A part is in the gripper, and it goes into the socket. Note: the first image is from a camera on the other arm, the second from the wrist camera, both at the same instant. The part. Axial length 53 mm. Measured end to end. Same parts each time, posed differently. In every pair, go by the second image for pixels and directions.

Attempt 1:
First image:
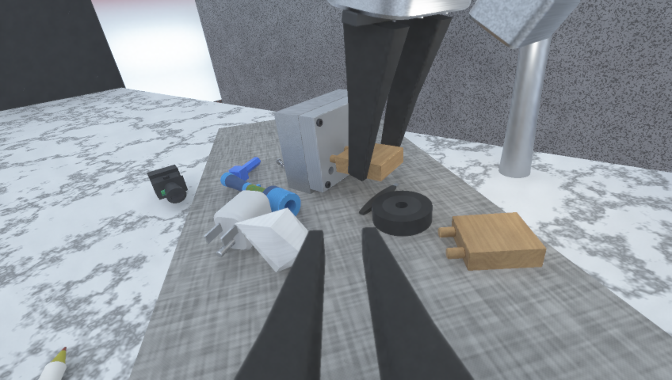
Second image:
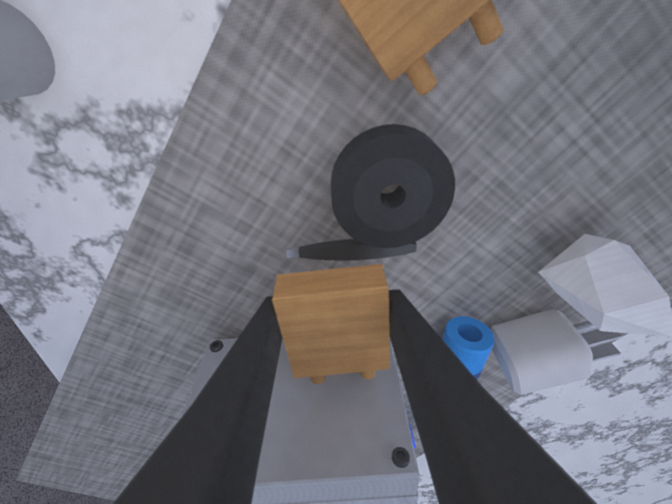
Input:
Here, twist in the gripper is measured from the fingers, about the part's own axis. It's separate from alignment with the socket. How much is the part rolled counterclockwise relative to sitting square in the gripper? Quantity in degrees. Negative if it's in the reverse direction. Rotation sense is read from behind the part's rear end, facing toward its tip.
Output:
0.0
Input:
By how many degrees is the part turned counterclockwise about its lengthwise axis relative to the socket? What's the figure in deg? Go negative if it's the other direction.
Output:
0.4
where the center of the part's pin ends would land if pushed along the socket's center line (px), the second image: (343, 378)
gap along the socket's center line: 1.5 mm

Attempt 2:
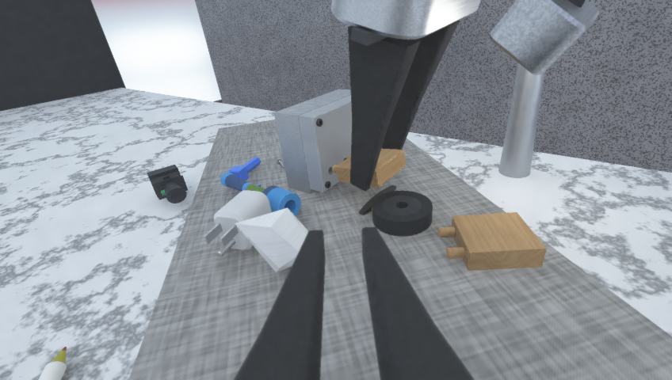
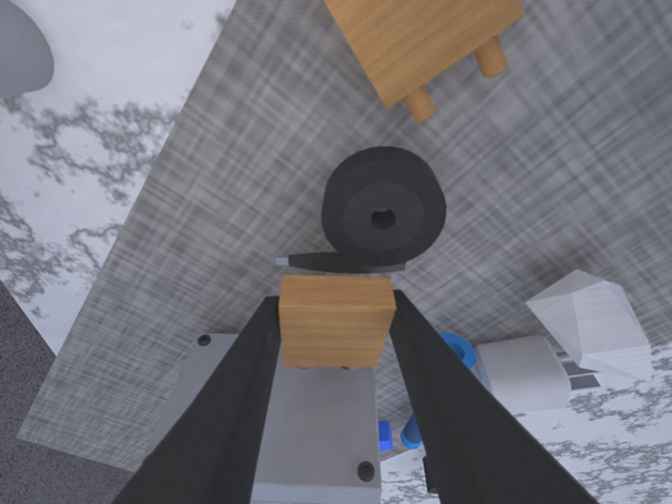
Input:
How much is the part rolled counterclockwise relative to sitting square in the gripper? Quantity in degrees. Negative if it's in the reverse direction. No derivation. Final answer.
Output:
-0.5
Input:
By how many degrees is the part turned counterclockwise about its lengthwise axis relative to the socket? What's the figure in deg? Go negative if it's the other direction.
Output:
4.7
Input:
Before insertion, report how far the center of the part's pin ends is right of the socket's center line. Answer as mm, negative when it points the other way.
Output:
1.8
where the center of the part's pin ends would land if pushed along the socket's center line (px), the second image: (328, 371)
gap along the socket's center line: 6.6 mm

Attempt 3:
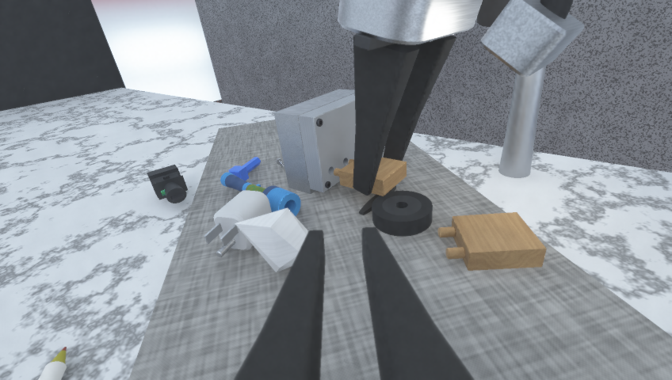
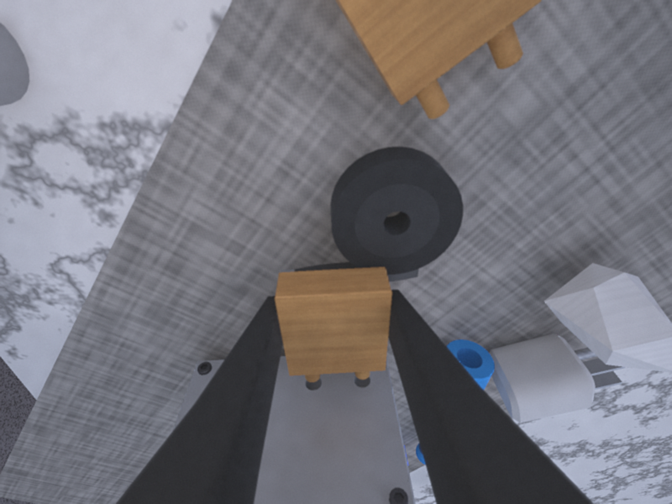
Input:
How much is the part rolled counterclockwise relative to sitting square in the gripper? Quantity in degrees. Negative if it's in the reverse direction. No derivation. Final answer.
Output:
0.0
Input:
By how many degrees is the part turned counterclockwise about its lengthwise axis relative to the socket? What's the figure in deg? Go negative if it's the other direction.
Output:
0.0
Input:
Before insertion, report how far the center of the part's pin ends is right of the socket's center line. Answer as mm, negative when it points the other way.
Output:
0.0
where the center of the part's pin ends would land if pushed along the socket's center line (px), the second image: (337, 381)
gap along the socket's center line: 4.9 mm

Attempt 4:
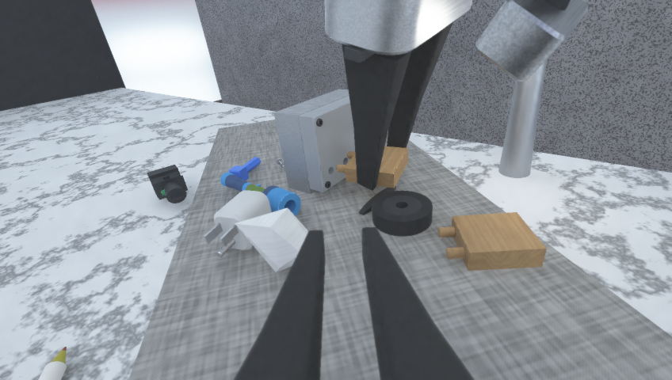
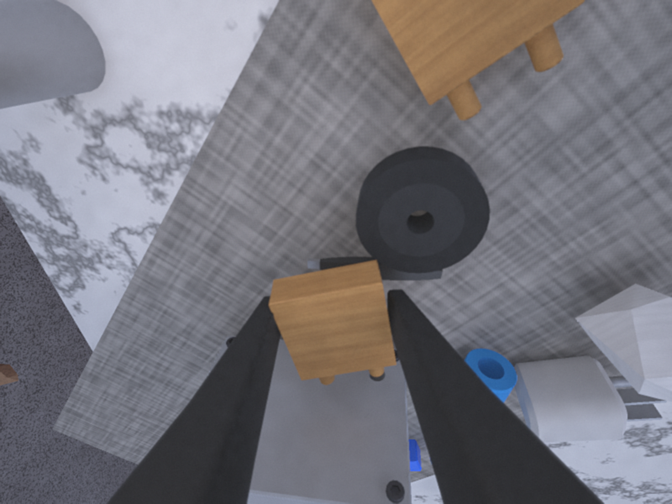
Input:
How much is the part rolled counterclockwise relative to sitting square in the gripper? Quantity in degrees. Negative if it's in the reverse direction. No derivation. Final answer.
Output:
-0.1
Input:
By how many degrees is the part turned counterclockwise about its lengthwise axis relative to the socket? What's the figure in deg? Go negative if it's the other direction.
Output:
9.5
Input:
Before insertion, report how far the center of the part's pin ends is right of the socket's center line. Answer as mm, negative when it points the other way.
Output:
-0.5
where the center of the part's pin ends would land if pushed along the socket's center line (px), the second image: (352, 383)
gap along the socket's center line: 6.2 mm

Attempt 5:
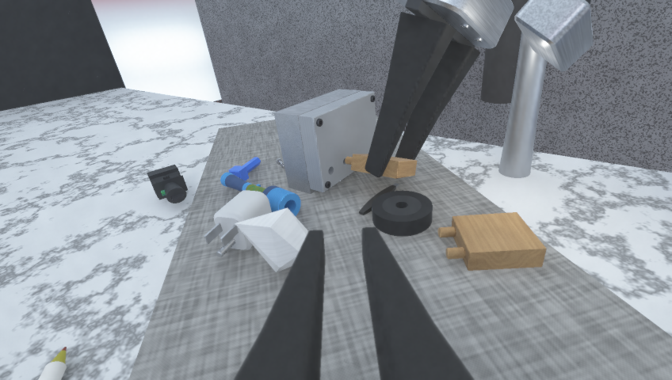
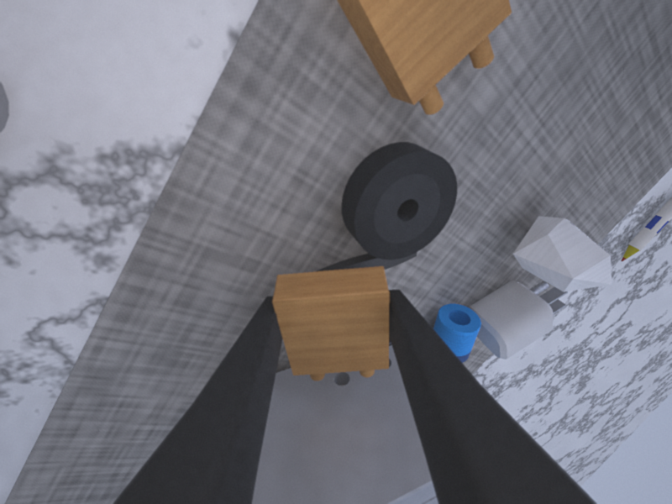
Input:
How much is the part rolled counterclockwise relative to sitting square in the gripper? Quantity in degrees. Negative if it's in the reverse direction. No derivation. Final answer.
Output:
-1.2
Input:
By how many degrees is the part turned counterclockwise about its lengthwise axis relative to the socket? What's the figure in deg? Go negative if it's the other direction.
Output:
-20.9
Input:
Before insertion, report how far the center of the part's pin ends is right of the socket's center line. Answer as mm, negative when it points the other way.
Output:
-9.4
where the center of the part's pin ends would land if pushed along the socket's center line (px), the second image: (342, 384)
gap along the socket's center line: 8.3 mm

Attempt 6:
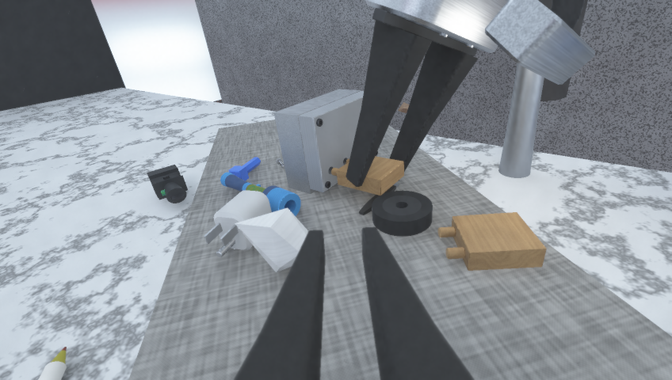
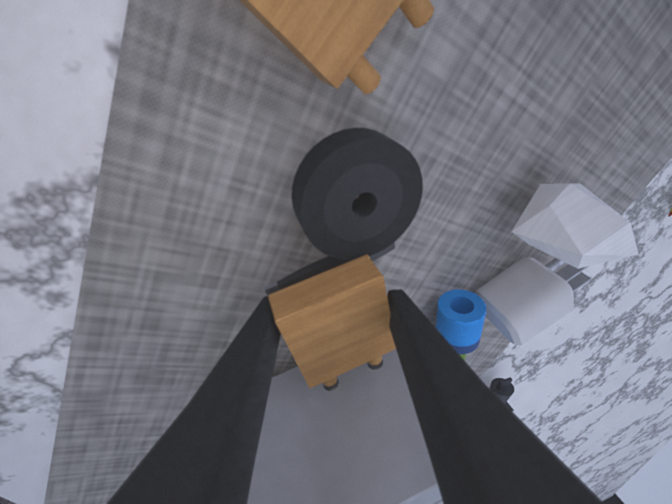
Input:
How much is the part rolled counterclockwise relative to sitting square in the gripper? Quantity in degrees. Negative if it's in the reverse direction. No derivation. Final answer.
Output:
17.5
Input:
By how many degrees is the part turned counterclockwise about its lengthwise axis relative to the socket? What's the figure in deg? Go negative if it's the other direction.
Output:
0.0
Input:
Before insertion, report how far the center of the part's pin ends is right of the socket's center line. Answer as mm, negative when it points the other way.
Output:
0.2
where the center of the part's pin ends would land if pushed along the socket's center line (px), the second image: (353, 372)
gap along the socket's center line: 2.6 mm
